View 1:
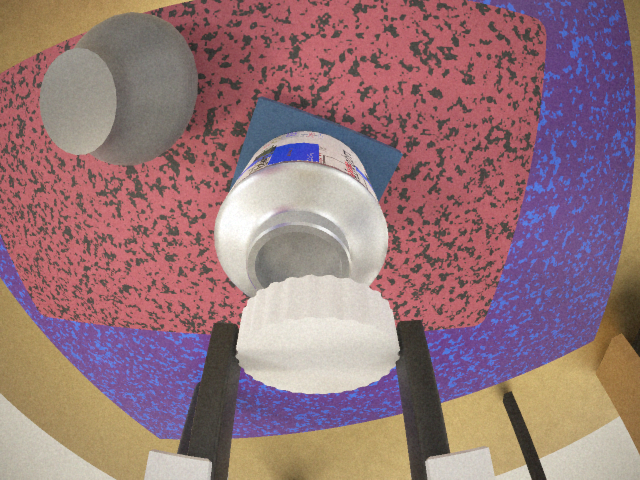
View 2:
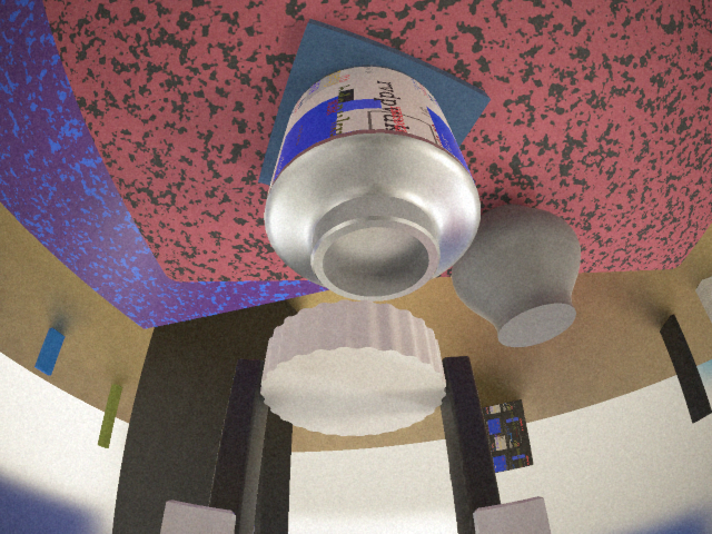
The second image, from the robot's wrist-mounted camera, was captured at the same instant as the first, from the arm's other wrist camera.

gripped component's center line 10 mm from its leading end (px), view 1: (317, 347)

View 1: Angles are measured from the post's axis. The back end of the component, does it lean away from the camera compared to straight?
Yes

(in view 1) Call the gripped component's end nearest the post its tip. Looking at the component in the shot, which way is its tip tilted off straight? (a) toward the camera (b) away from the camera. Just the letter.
a

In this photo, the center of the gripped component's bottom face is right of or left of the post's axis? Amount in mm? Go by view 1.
9.6 mm right

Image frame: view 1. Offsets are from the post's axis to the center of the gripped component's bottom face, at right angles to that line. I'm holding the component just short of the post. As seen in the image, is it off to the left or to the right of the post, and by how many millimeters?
To the right, 9.6 mm
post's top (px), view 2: (376, 265)

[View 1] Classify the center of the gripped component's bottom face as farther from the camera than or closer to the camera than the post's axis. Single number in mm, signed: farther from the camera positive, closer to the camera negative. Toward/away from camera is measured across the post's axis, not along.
-2.6

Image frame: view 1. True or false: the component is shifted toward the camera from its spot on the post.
True
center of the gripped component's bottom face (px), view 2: (353, 359)
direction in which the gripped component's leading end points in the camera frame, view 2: [-0.01, -0.65, 0.76]
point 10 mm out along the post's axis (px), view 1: (297, 282)
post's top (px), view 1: (298, 270)
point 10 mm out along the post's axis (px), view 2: (377, 285)
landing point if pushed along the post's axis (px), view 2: (352, 269)
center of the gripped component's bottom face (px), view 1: (317, 326)
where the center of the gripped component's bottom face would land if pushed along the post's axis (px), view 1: (317, 267)
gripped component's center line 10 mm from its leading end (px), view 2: (353, 383)

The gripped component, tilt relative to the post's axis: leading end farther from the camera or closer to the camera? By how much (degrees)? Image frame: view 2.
9.9° farther

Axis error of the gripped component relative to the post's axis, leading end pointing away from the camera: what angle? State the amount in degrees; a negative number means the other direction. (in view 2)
9.9
